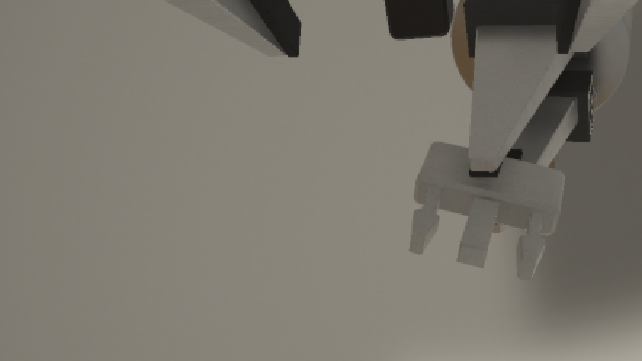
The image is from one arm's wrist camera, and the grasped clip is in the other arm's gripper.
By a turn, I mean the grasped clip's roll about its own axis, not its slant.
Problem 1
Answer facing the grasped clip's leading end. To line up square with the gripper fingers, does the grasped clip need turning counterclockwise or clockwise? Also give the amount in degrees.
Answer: Counterclockwise, 16°
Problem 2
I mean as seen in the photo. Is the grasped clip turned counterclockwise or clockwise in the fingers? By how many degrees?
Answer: Clockwise, 16°
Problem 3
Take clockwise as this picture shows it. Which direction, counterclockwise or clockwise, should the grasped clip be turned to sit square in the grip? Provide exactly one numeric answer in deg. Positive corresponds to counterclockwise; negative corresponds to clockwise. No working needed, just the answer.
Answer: 16
